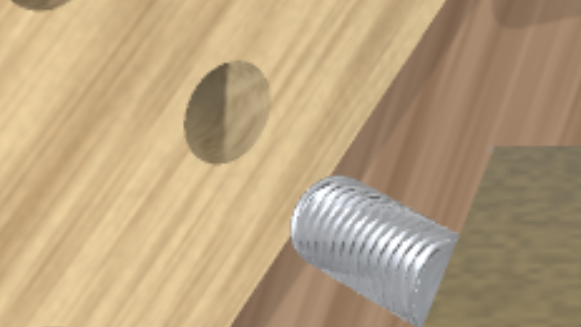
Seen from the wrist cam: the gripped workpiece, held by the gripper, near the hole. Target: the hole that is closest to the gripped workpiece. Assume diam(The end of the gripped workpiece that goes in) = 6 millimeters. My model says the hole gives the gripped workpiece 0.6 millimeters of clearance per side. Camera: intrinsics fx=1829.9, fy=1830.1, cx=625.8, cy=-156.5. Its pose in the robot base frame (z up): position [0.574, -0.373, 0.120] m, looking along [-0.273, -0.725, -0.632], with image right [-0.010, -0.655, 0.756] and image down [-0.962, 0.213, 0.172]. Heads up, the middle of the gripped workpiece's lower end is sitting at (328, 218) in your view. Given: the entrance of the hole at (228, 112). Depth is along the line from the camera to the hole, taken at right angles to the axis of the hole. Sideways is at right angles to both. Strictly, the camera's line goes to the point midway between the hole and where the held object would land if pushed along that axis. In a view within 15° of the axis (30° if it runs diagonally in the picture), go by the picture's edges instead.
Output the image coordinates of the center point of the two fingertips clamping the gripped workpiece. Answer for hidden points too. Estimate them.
(561, 298)

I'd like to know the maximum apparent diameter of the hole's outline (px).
109 px

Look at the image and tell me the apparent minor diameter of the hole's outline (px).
79 px

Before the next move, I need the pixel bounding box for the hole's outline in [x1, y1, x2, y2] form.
[184, 61, 270, 163]

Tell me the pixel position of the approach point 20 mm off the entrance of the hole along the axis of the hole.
(430, 199)

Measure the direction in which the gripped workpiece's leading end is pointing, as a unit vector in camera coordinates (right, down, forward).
[-0.65, -0.15, 0.74]

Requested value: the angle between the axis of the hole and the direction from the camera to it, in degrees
42°

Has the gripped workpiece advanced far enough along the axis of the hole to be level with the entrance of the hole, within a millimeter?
no

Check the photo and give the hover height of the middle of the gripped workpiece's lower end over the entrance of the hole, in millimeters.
12.0 mm

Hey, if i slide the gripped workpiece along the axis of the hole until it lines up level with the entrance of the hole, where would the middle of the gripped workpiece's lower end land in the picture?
(212, 165)

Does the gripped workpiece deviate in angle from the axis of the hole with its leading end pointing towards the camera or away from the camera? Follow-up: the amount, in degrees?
away, 9°

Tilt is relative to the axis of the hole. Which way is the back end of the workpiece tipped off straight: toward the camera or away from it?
The back end is tipped toward the camera.

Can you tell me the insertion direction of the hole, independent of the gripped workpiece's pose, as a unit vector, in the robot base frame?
[0.00, 0.00, -1.00]

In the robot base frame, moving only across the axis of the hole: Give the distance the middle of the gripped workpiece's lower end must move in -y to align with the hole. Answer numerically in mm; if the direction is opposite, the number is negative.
1.6

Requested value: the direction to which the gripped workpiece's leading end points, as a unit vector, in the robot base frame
[-0.06, -0.14, -0.99]

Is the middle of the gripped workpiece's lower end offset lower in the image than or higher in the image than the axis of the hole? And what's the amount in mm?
lower, 3.6 mm

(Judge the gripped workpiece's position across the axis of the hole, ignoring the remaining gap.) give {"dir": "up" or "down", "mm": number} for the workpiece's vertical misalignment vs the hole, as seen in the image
{"dir": "down", "mm": 3.6}
